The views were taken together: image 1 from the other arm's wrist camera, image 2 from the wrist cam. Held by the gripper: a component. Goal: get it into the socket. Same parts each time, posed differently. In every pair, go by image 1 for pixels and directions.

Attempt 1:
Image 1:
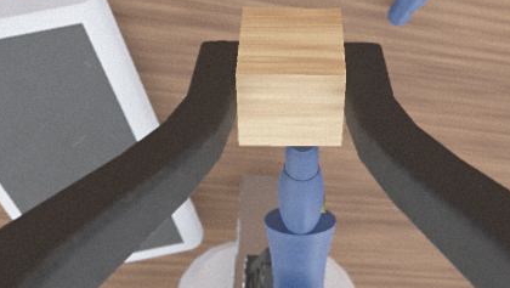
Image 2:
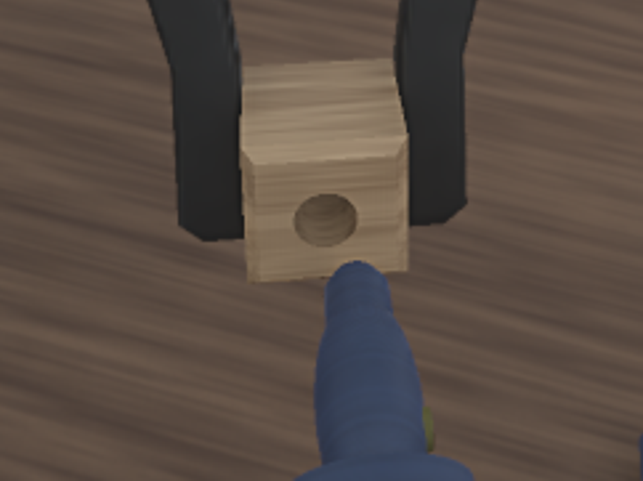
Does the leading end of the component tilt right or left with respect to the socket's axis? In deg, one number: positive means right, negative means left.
0
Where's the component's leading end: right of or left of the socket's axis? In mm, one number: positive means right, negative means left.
2.2
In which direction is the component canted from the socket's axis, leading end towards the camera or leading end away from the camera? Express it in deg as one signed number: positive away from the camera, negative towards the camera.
0

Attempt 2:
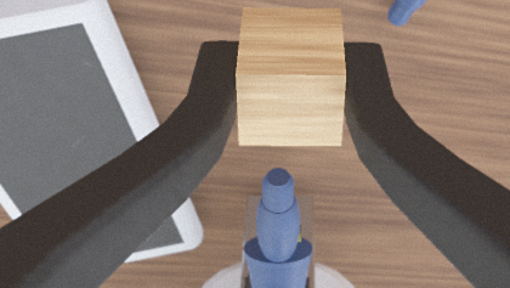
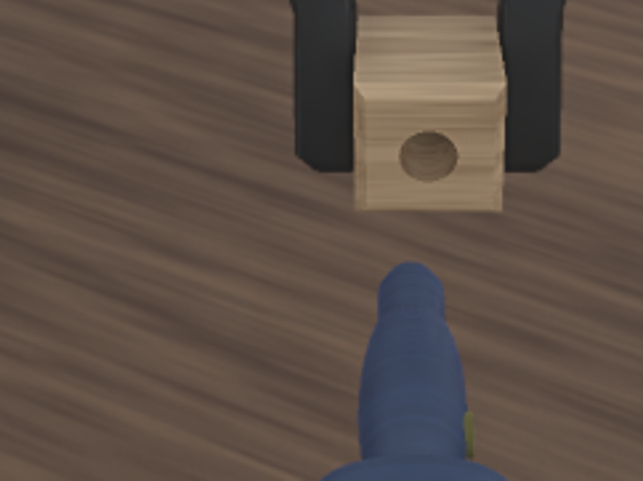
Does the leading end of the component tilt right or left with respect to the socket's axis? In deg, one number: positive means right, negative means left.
0
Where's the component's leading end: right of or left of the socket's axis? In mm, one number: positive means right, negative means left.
-2.0
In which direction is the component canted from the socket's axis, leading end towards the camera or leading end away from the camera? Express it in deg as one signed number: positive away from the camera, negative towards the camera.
0

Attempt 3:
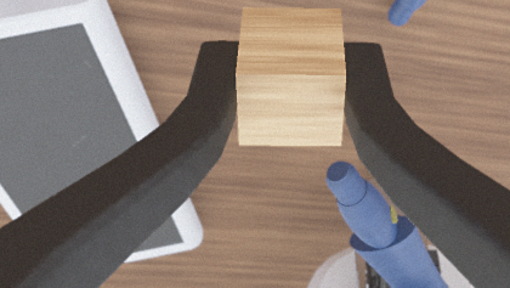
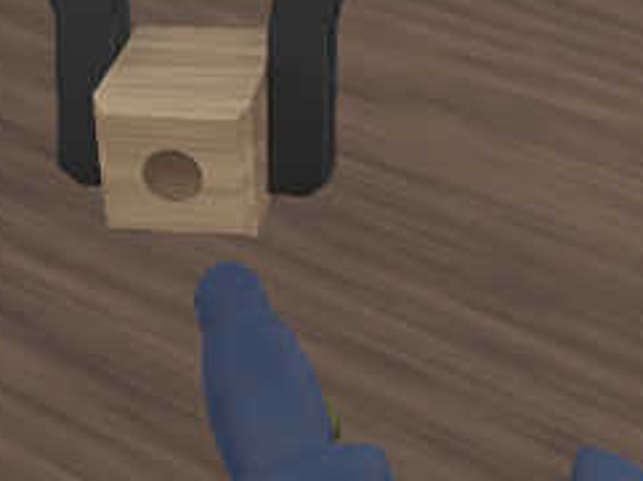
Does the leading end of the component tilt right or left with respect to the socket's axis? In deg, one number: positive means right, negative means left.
-26
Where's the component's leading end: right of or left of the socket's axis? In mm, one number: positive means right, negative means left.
8.5
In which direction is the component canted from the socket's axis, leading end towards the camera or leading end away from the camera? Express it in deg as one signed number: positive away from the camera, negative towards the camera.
-4

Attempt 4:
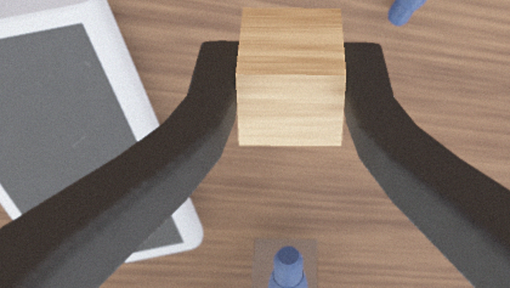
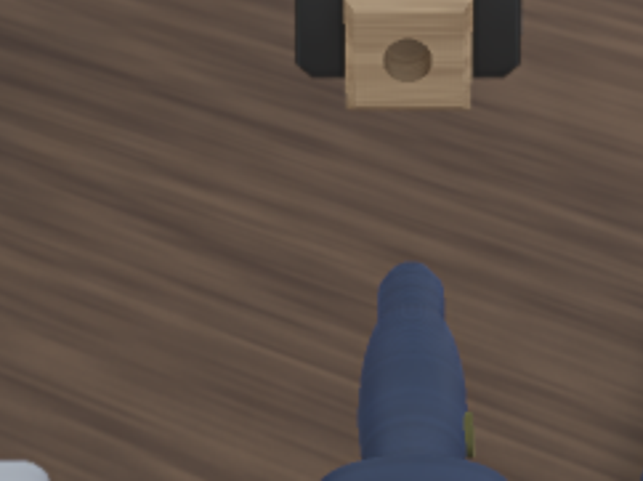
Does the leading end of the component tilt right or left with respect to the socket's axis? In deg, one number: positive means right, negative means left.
0
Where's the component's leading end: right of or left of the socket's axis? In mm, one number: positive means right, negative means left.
0.0
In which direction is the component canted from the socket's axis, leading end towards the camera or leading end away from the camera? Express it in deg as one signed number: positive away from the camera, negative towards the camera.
0

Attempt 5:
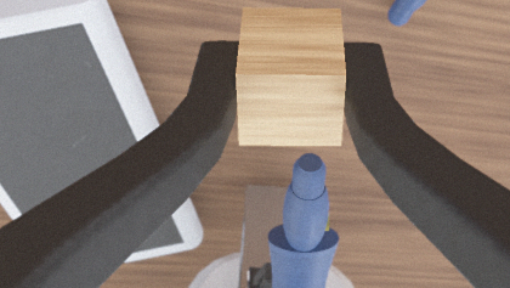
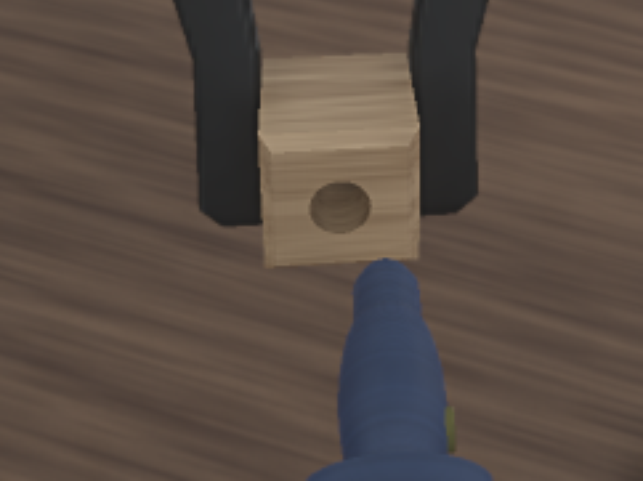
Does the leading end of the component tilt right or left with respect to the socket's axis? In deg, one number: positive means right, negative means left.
2
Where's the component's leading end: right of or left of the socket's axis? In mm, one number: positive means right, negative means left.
3.6
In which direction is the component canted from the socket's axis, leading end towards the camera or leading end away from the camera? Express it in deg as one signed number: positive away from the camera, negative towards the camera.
0
